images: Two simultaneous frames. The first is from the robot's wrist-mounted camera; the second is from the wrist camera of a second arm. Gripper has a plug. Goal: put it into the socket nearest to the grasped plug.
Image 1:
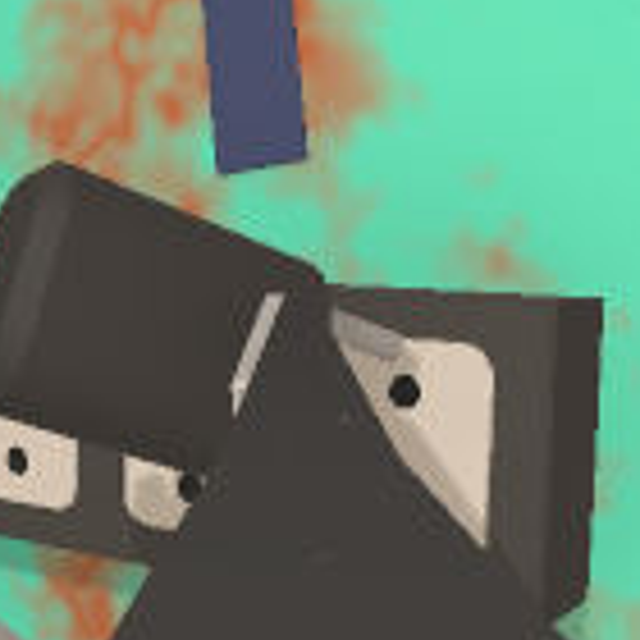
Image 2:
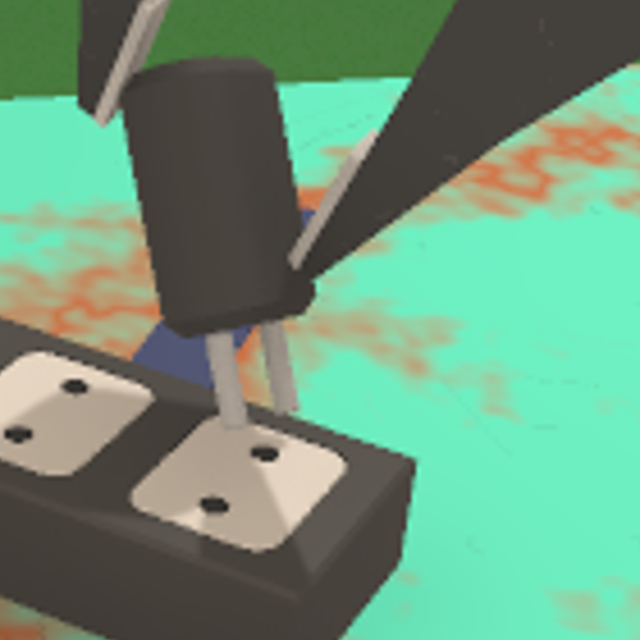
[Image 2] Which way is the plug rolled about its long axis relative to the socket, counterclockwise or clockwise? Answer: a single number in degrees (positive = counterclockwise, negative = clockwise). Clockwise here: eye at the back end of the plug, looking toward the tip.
0.0
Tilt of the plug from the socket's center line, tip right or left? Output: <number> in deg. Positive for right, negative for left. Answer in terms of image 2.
17.3
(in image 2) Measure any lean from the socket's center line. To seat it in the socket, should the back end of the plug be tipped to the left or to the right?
right
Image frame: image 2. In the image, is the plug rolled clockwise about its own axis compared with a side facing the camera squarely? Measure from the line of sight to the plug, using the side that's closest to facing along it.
yes
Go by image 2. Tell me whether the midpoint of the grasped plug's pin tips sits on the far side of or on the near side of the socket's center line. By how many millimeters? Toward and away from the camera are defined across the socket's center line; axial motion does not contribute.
far side, 6.6 mm
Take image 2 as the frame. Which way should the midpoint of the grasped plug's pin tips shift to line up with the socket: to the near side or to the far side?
near side
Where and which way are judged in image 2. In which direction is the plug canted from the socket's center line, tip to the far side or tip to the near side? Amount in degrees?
near side, 29.2 degrees
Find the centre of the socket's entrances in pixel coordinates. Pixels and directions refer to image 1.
(402, 455)
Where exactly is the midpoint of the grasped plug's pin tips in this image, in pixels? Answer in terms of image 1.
(380, 412)
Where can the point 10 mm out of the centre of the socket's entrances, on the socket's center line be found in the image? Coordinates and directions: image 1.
(371, 464)
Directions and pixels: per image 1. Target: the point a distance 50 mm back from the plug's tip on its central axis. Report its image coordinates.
(67, 302)
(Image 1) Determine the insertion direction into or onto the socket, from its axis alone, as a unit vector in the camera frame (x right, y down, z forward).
[0.43, -0.03, 0.90]
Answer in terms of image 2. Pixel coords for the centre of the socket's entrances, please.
(240, 478)
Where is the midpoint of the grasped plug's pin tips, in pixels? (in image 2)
(262, 421)
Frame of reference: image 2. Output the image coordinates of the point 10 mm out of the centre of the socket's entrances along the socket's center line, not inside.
(245, 429)
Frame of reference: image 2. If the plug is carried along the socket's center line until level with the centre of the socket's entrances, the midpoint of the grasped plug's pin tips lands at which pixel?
(258, 459)
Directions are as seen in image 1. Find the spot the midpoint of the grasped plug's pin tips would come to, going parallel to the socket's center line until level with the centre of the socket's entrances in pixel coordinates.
(403, 407)
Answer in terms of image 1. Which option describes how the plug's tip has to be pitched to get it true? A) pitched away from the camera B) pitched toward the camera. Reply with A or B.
A
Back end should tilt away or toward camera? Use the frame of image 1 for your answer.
toward
